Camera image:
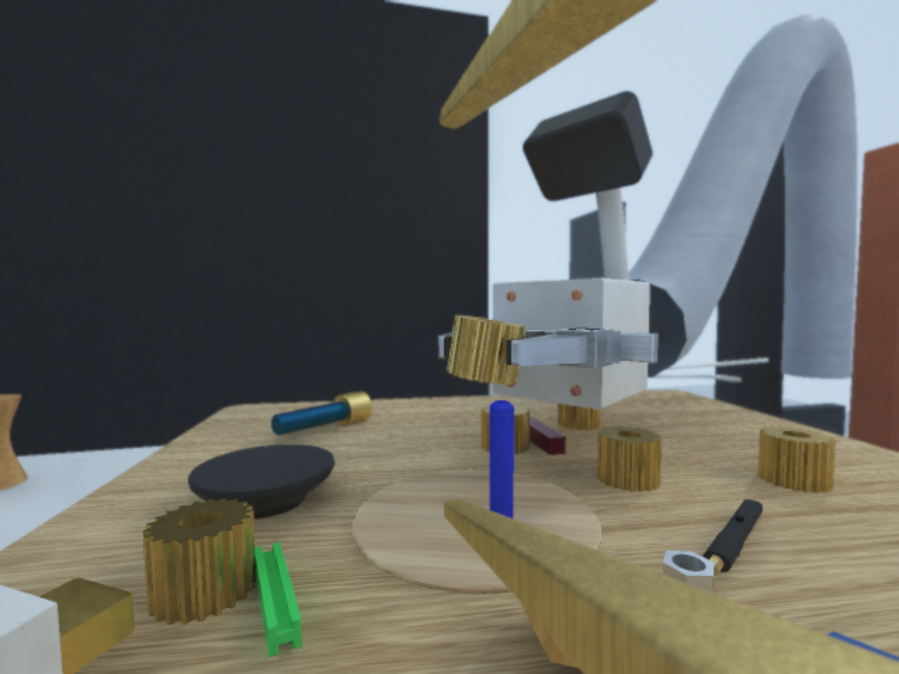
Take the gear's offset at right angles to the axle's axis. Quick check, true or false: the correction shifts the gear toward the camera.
True
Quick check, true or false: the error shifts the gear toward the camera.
False
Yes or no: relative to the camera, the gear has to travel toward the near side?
Yes
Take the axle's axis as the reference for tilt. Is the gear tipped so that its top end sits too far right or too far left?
right
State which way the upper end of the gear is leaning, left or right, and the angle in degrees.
Right, 9 degrees
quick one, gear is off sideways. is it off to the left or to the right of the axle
to the left
